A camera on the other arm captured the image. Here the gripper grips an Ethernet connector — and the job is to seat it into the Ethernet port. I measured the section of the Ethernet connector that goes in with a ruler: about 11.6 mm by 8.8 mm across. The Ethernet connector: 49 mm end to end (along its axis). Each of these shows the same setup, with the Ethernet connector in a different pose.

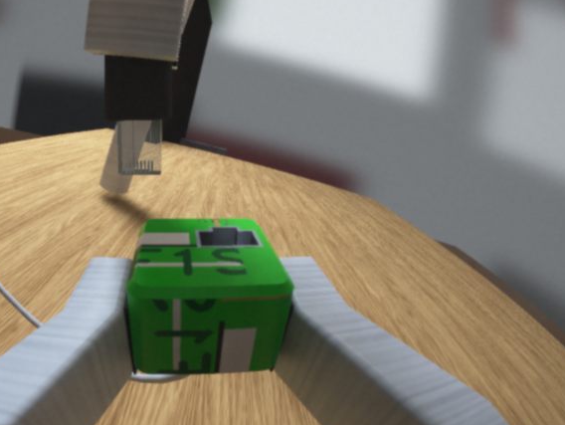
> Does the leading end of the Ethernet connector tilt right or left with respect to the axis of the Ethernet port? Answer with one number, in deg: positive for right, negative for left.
0
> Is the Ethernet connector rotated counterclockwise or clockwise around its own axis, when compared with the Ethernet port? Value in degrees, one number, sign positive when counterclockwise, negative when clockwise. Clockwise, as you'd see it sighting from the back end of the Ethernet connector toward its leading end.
0
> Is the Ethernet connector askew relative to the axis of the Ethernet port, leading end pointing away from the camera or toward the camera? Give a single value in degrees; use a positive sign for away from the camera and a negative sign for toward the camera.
-2
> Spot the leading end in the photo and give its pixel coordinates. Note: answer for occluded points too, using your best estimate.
[140, 172]
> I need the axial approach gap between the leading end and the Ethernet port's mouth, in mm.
8.5

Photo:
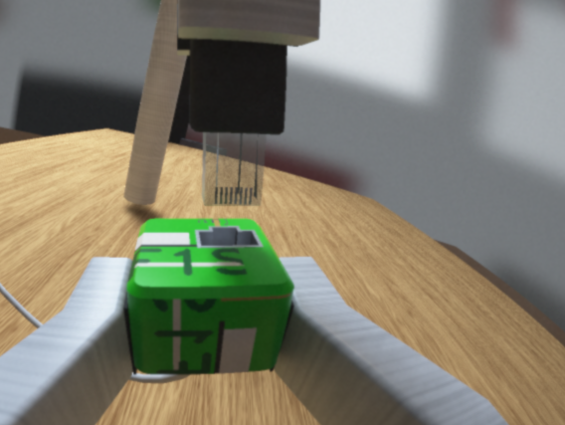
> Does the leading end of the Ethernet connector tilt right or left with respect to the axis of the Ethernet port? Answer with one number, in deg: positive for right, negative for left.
0
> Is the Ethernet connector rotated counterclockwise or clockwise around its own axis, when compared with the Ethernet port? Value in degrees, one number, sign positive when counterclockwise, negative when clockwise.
0
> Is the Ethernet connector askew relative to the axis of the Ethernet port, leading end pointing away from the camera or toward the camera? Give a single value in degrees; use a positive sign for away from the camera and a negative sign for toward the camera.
0
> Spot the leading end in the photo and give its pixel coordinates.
[230, 201]
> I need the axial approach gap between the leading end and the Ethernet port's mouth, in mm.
8.6
